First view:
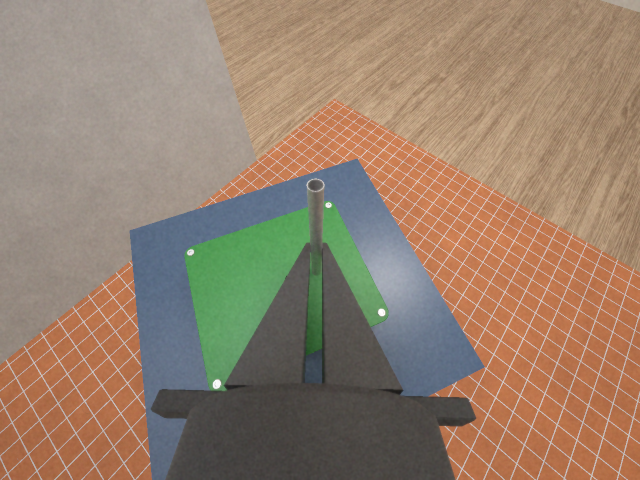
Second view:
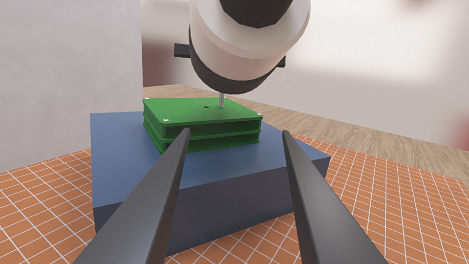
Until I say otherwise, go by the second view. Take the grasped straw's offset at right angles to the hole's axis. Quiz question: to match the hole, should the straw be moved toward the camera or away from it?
Toward it
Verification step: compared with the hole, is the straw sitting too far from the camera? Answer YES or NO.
YES
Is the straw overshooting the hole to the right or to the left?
right
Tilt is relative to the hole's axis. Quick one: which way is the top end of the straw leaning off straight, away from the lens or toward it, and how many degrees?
Away from the lens, 7°
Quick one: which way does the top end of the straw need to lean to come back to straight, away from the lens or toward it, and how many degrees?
Toward the lens, 7°
